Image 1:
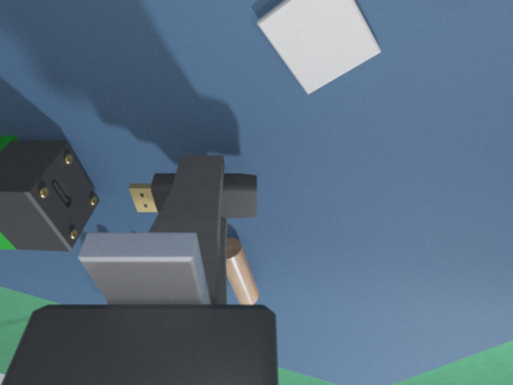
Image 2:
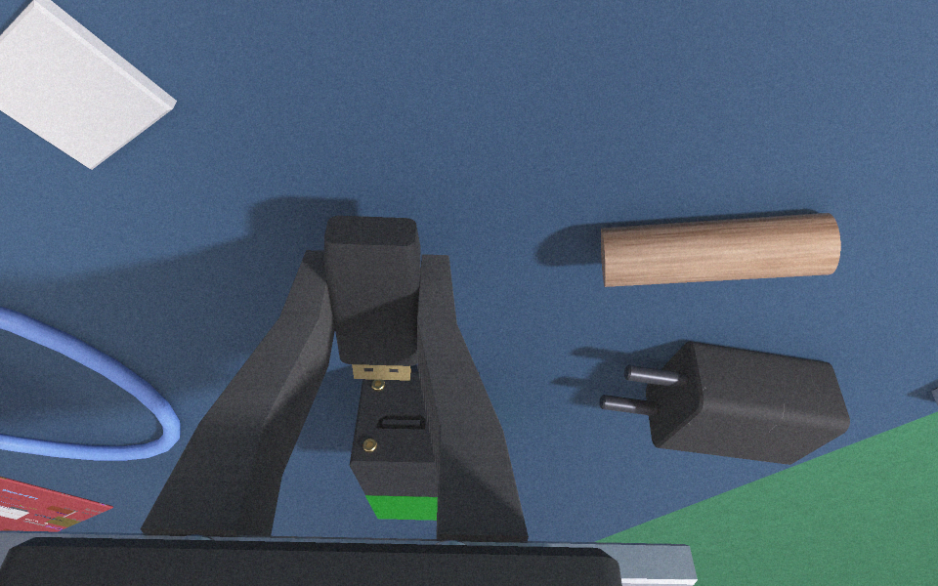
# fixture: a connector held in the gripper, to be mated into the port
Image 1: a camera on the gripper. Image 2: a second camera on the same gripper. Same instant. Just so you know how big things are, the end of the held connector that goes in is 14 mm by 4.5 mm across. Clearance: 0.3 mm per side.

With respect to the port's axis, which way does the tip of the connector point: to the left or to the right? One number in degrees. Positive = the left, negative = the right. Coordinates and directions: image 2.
8
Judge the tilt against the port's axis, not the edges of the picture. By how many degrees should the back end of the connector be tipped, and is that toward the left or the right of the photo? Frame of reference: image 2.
8°, toward the left.
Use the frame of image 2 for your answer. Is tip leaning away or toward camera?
toward
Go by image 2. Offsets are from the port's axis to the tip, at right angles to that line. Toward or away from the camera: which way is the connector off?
Toward the camera
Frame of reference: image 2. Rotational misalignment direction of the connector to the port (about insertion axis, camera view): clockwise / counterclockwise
counterclockwise
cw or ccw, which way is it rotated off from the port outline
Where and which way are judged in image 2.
ccw
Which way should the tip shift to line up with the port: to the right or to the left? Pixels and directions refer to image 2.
Right
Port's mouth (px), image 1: (62, 192)
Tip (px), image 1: (134, 196)
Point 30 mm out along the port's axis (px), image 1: (131, 193)
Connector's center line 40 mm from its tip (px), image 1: (235, 196)
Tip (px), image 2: (382, 372)
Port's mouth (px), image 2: (401, 420)
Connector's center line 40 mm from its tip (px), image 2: (373, 260)
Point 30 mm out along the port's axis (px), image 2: (385, 370)
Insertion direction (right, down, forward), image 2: [0.05, 0.59, 0.81]
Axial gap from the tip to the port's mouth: 32 mm
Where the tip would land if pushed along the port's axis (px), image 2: (400, 425)
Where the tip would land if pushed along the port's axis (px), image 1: (60, 195)
